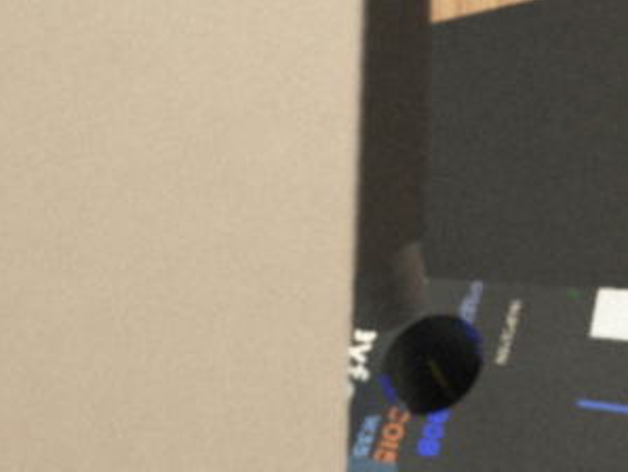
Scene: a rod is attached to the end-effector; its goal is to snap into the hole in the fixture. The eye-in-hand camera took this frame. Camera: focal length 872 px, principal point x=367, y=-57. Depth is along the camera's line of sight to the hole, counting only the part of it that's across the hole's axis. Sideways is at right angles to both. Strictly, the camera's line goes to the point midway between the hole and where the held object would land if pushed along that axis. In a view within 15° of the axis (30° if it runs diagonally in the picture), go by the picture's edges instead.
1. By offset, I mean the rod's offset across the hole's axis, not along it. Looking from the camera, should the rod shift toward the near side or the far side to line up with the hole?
Near side
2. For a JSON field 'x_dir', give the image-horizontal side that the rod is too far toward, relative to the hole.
left
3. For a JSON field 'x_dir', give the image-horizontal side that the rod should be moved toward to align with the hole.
right
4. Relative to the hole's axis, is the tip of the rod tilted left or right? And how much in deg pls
14° left
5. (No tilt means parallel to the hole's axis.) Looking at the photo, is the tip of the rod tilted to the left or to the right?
To the left.
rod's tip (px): x=383, y=305
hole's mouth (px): x=431, y=362
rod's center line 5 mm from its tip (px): x=377, y=280
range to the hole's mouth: 15.8 cm
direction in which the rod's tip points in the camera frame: [0.20, 0.91, 0.35]
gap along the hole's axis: 13 mm
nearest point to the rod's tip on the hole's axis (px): x=401, y=312
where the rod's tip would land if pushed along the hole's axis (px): x=413, y=354
